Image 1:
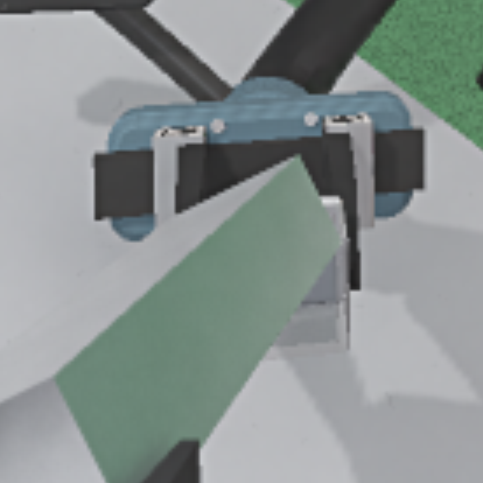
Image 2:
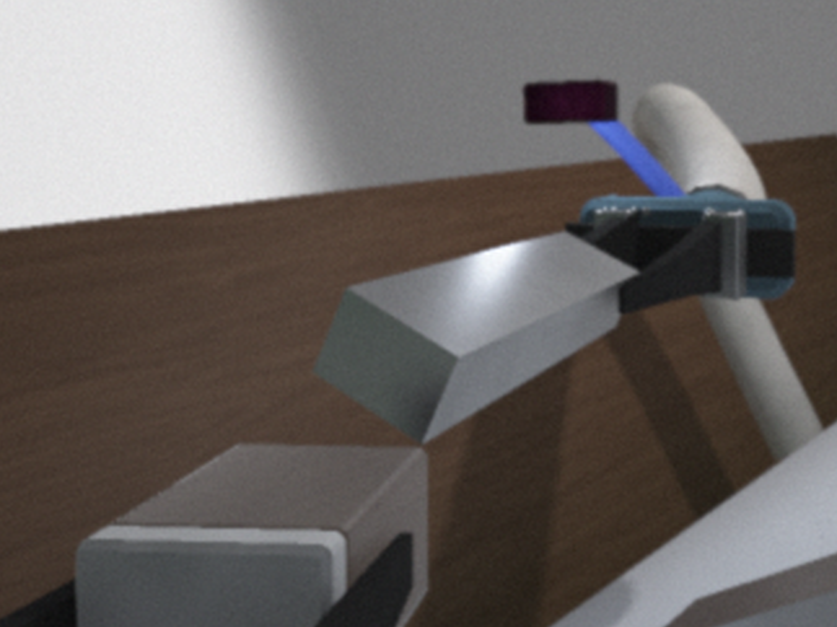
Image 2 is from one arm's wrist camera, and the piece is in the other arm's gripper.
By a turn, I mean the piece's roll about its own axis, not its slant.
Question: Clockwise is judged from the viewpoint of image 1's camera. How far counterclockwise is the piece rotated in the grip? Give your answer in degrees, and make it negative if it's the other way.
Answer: 25
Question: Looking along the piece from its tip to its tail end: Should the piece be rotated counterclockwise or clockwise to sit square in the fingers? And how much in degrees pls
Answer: counterclockwise, 25 degrees
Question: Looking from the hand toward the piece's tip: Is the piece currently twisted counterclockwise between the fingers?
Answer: yes
